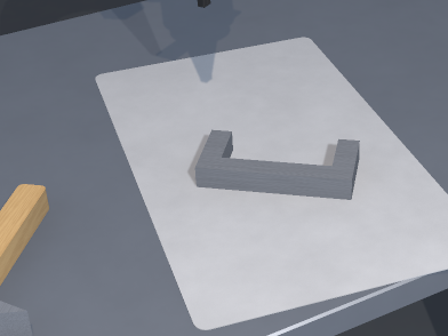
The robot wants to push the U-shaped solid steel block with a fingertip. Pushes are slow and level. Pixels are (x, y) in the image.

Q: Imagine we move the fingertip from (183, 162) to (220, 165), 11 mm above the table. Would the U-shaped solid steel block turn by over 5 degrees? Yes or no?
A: No

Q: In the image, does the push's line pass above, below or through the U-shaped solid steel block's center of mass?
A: Through it

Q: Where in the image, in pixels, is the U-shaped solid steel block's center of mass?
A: (276, 169)
